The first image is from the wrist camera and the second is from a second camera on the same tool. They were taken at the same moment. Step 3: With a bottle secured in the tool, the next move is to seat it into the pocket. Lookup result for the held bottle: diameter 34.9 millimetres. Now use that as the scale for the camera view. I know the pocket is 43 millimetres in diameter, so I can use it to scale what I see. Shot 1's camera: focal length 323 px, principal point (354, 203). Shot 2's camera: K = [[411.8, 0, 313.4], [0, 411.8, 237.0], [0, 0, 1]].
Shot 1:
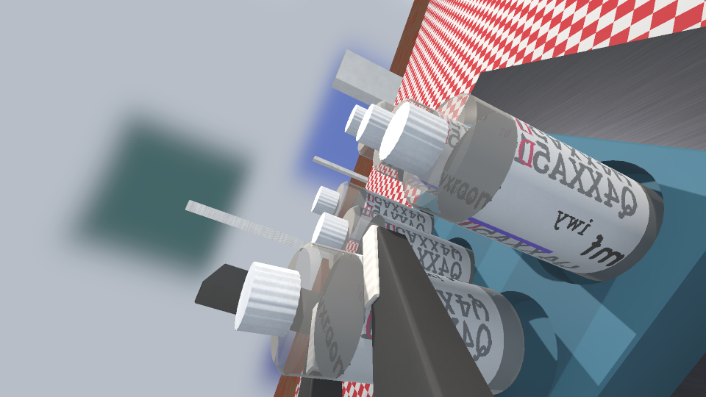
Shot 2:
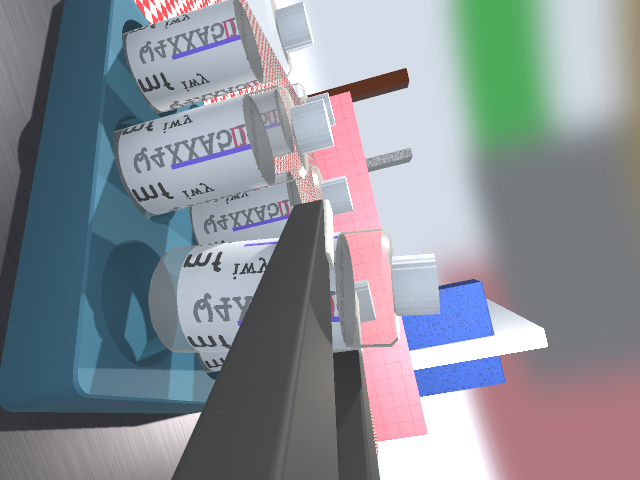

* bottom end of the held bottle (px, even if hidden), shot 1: (484, 338)
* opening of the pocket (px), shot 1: (504, 349)
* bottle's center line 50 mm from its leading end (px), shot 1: (360, 315)
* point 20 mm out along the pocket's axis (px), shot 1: (459, 334)
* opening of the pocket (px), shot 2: (144, 301)
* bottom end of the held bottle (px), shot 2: (177, 299)
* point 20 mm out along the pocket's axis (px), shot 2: (199, 289)
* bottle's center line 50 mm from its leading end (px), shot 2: (321, 290)
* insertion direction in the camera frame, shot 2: [-0.97, 0.22, 0.14]
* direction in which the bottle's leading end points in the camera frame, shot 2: [-0.97, 0.09, 0.23]
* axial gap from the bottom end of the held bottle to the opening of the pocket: 10.7 mm
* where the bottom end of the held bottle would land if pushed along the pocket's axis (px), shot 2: (148, 305)
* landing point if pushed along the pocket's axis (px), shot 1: (508, 346)

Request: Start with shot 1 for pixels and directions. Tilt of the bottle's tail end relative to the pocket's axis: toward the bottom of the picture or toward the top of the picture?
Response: down

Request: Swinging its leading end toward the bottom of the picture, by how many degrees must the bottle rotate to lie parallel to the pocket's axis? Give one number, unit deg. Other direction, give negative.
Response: 6

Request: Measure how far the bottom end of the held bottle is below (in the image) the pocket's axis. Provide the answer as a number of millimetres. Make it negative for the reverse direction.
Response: -1.3

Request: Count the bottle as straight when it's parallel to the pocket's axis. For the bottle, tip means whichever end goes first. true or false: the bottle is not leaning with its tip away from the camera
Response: false

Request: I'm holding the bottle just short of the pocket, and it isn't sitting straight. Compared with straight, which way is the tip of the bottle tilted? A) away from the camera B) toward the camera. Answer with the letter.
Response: A

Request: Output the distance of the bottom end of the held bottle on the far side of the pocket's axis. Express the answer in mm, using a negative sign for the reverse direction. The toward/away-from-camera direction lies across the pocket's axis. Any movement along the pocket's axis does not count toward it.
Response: -1.7

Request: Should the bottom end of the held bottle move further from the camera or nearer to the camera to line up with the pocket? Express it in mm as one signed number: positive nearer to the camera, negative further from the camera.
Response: -1.7
